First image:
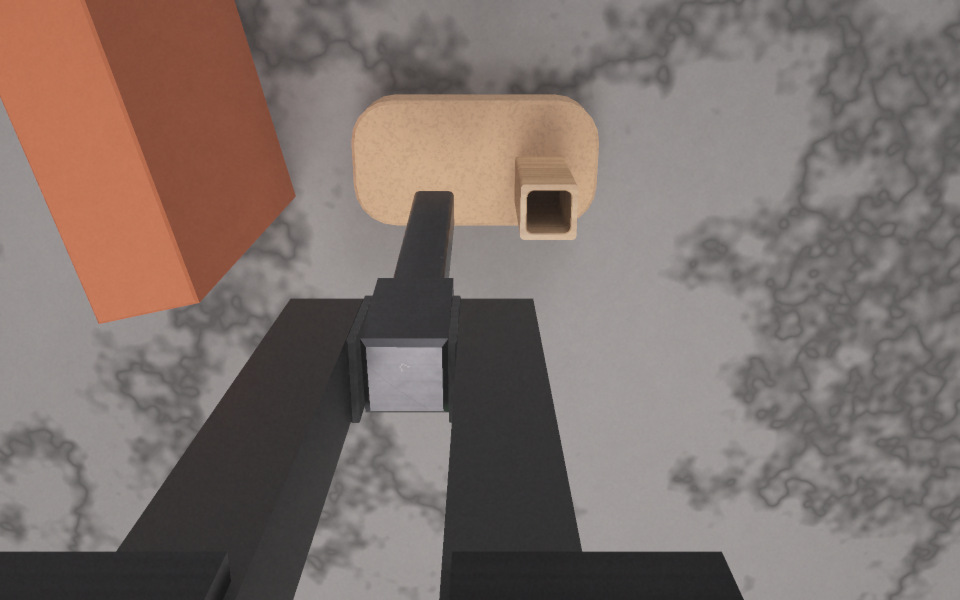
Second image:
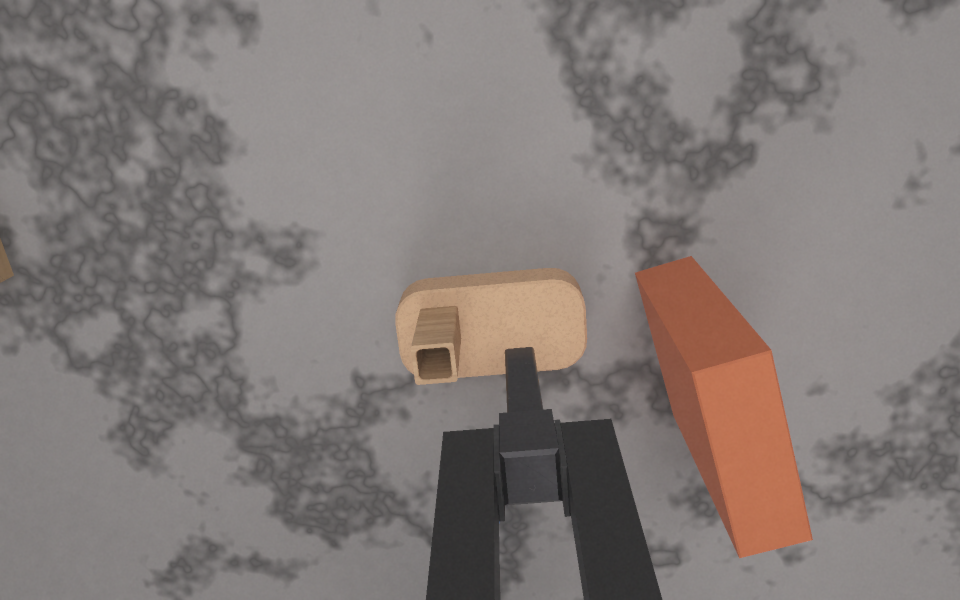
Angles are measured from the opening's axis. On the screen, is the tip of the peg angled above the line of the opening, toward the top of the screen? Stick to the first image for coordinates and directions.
Yes
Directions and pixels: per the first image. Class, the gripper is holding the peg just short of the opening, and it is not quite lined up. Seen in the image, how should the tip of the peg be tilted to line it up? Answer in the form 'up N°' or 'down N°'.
down 4.4°
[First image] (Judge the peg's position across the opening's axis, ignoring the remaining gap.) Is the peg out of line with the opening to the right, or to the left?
left
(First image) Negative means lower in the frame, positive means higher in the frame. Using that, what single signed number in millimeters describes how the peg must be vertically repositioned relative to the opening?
-1.1 mm
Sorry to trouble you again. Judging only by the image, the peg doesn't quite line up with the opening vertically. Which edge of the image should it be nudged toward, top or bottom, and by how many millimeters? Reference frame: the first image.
Bottom, 1.1 mm
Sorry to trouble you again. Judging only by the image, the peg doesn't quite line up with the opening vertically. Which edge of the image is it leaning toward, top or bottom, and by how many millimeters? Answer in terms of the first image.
Top, 1.1 mm
